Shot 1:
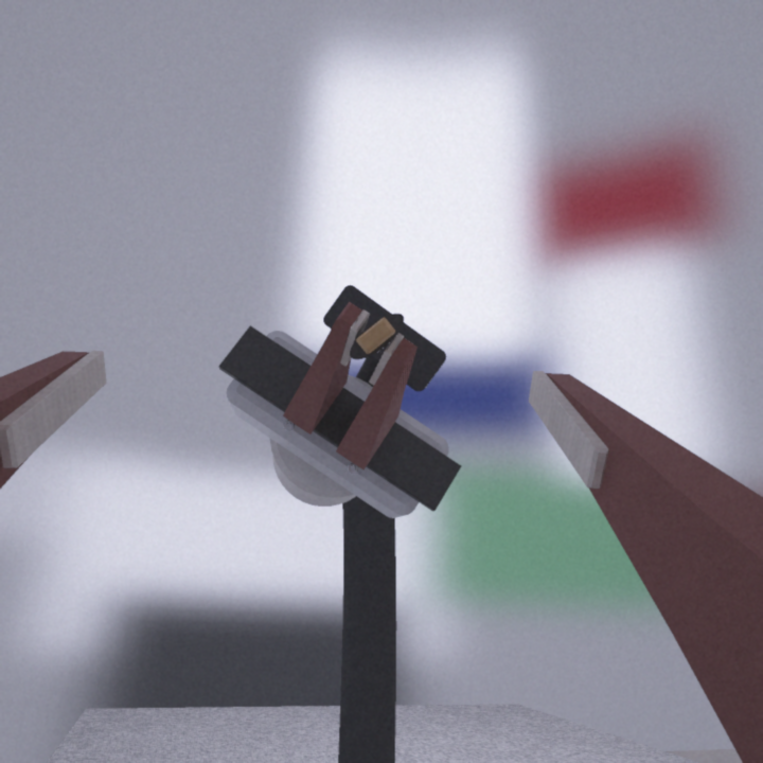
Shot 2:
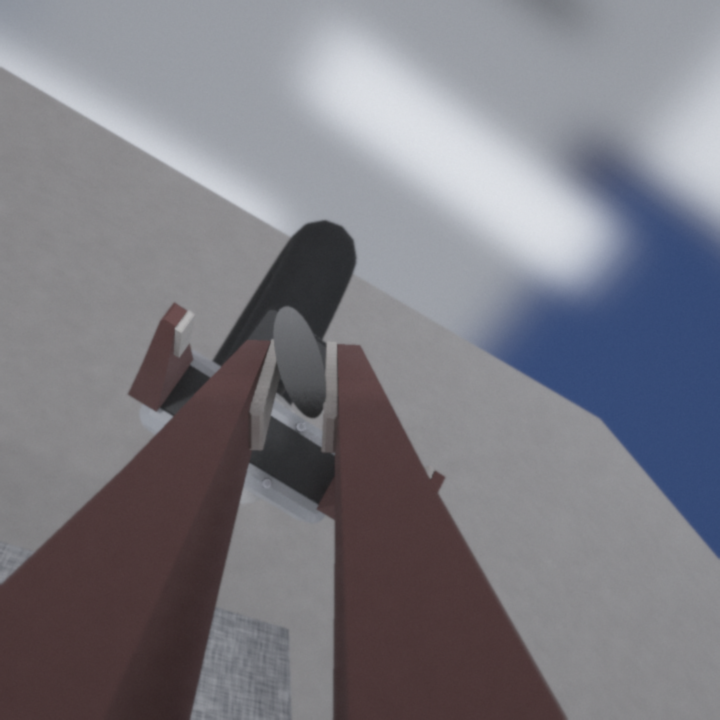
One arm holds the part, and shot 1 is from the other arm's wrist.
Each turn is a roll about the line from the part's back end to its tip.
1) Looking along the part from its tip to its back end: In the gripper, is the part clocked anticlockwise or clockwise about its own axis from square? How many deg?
clockwise, 18°
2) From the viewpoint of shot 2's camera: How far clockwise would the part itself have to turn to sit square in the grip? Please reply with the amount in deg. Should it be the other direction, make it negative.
18
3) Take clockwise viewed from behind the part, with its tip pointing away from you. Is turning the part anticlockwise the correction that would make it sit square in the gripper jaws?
no
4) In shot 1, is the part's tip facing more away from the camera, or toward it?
toward
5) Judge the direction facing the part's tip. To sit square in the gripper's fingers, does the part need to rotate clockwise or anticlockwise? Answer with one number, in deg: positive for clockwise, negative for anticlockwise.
-18
